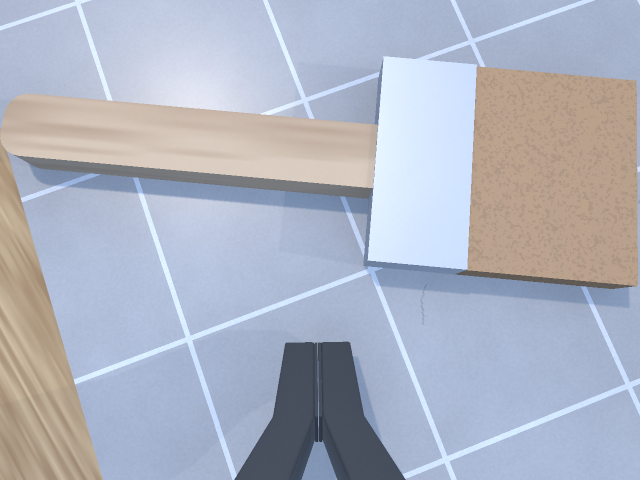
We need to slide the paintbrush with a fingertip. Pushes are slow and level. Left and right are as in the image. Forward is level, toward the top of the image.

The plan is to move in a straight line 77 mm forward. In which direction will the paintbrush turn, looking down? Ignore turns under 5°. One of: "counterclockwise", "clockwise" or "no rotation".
clockwise

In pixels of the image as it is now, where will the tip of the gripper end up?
[317, 87]

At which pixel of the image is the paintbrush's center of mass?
[390, 164]

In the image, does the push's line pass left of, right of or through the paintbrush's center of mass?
Left of it
